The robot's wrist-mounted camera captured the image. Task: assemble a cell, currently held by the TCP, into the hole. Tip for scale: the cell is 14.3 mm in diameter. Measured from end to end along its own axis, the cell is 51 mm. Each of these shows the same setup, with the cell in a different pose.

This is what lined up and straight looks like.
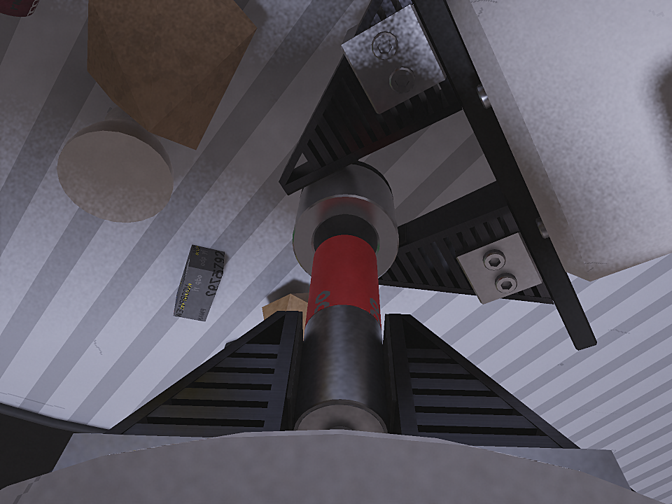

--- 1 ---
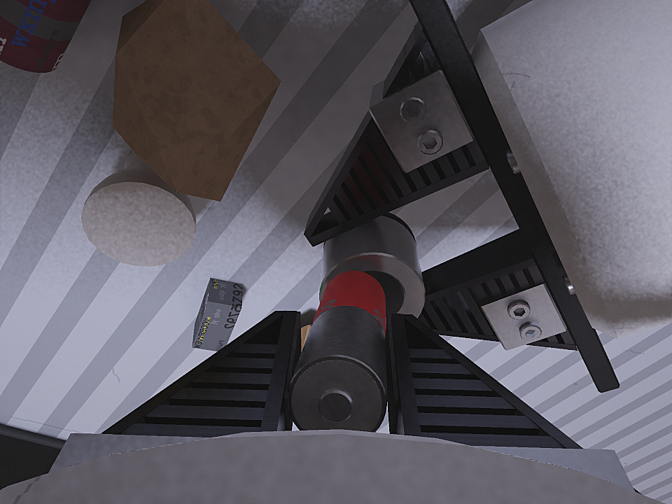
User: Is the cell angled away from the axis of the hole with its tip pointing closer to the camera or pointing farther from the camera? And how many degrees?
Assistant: 19° farther
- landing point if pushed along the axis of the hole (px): [354, 288]
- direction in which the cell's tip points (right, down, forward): [0.08, -0.21, 0.97]

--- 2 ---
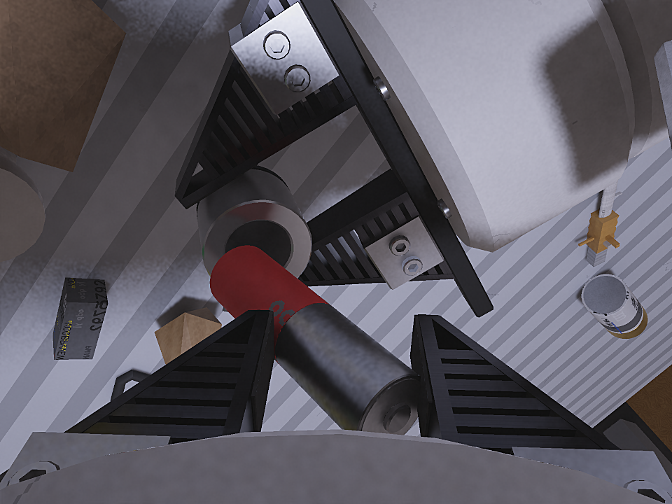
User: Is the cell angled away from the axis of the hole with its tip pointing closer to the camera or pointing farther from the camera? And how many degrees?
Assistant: 3° closer
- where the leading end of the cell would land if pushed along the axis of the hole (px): [235, 256]
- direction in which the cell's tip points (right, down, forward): [-0.59, -0.41, 0.69]

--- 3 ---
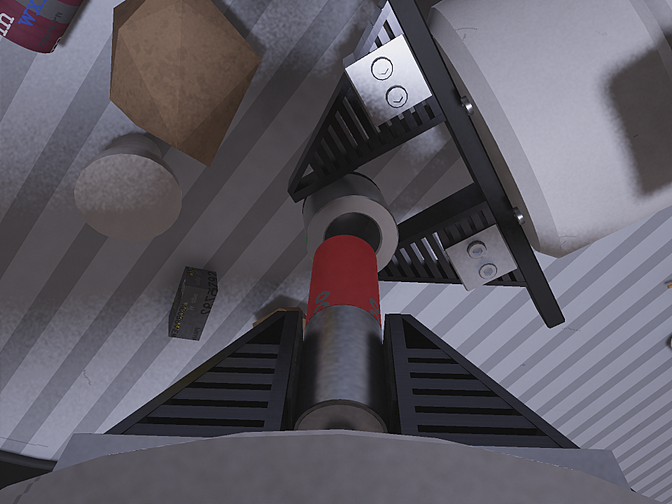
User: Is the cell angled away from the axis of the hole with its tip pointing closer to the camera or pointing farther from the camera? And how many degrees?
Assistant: 3° closer
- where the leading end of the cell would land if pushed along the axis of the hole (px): [334, 219]
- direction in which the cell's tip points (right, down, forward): [0.03, -0.50, 0.86]

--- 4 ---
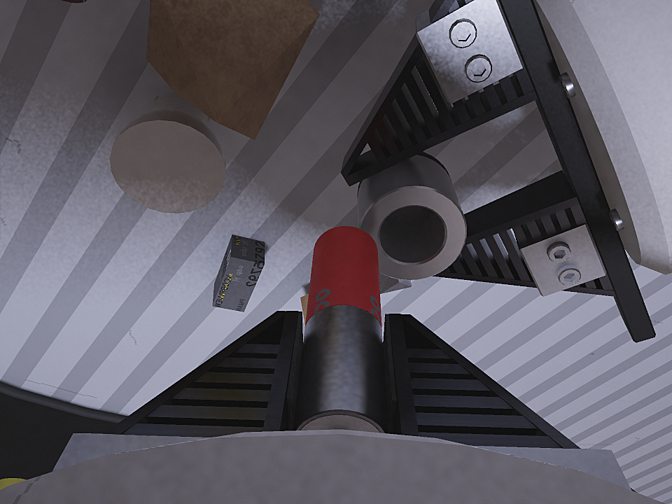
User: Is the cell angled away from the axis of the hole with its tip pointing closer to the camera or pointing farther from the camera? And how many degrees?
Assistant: 3° closer
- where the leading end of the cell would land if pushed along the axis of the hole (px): [346, 235]
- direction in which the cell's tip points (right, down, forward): [0.03, -0.57, 0.82]

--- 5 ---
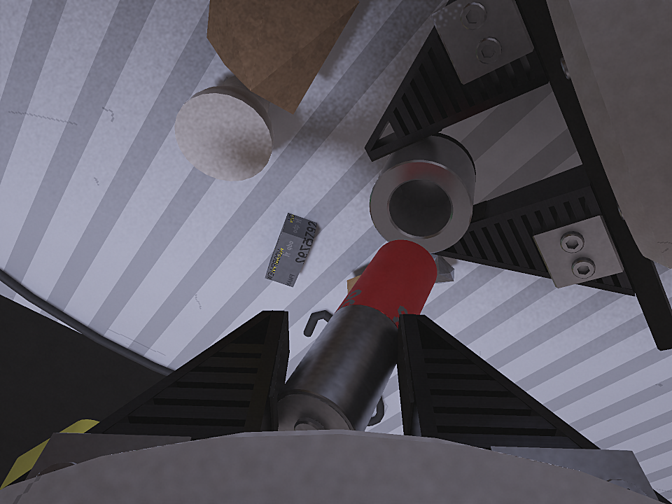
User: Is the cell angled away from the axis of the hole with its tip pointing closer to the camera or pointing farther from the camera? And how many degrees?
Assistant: 2° closer
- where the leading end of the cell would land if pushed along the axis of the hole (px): [416, 228]
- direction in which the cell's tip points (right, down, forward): [0.38, -0.46, 0.80]

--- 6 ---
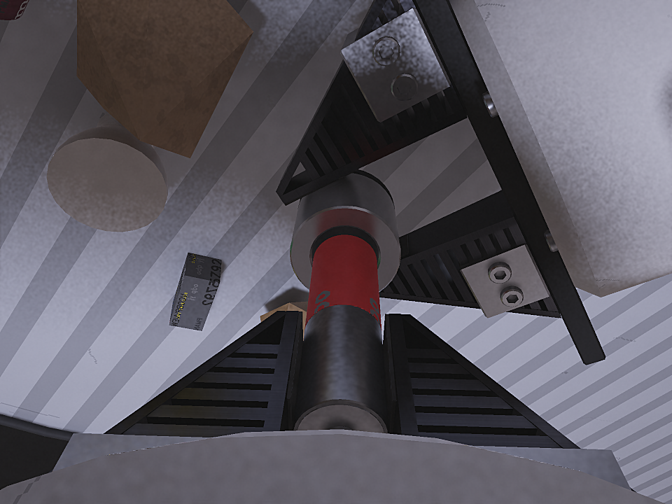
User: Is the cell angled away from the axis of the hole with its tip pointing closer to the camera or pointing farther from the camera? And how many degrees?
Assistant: 0°
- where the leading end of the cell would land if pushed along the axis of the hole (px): [345, 257]
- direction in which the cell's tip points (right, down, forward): [0.03, -0.50, 0.86]
